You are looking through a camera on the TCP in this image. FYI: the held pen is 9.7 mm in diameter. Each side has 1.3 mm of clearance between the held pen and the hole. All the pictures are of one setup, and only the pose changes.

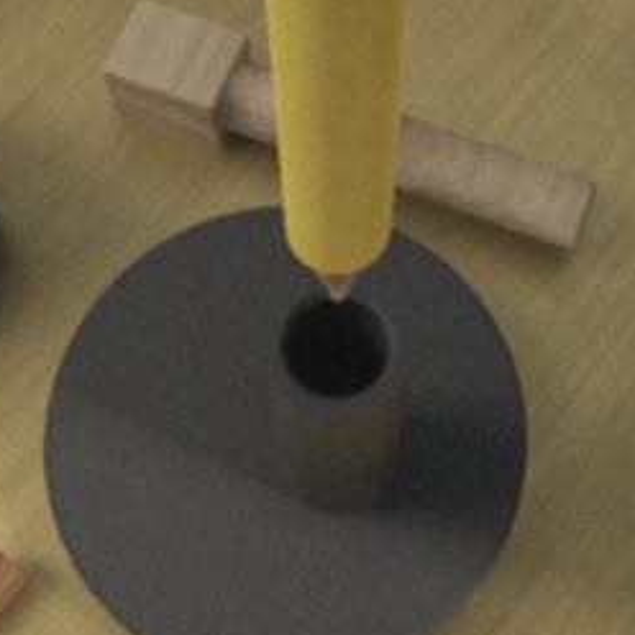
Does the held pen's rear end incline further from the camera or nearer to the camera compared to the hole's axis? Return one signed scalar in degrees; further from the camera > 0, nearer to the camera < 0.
0

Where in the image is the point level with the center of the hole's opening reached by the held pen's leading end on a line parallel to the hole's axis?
(338, 344)

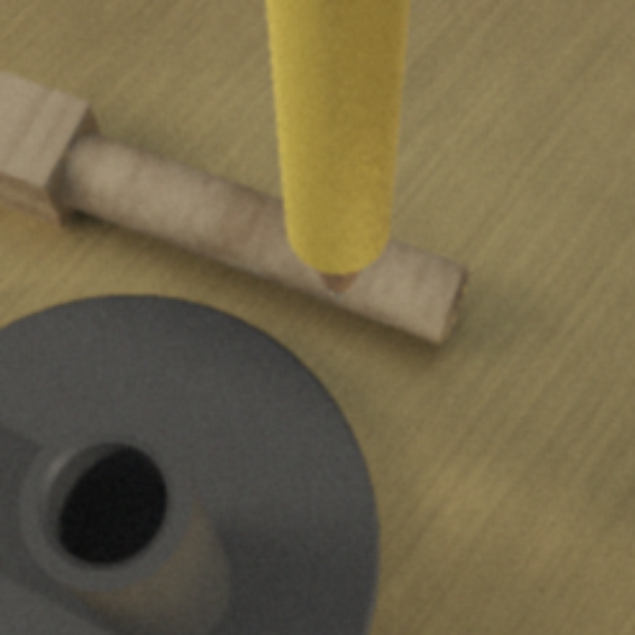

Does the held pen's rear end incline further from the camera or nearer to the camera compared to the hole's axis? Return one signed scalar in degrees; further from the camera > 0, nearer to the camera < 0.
0

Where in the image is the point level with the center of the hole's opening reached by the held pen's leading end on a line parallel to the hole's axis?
(338, 307)

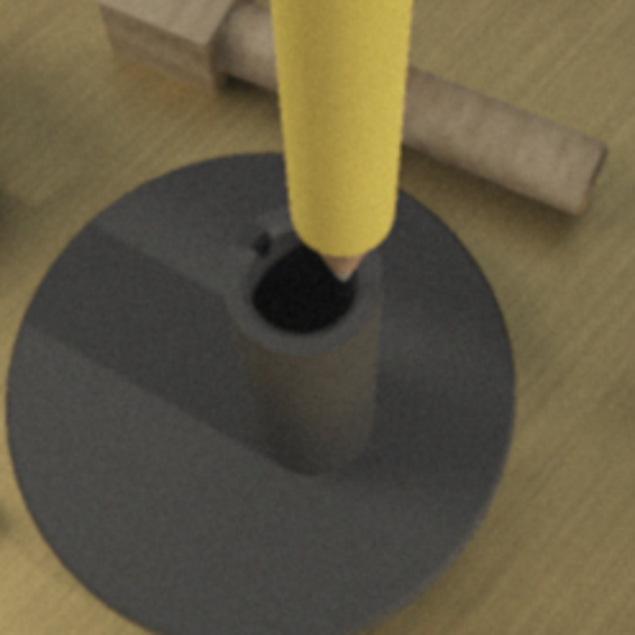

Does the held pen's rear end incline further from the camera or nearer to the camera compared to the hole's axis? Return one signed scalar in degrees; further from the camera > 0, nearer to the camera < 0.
-2

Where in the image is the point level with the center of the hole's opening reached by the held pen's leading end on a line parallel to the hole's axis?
(342, 282)

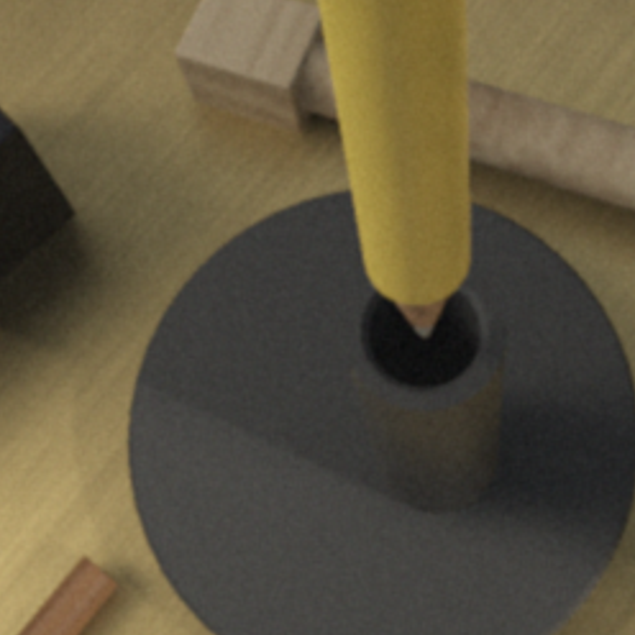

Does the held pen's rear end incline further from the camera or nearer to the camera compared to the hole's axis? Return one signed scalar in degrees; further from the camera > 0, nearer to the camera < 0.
3

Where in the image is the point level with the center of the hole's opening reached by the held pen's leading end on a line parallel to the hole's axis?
(425, 343)

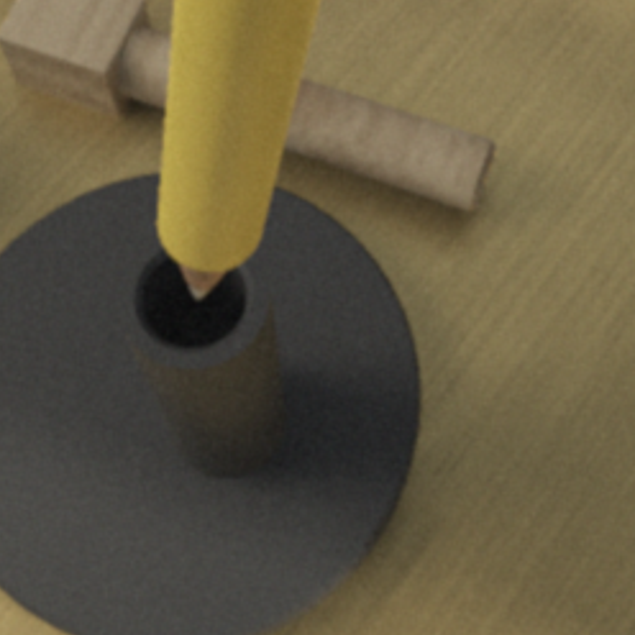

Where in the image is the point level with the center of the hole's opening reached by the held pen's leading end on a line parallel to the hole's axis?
(208, 330)
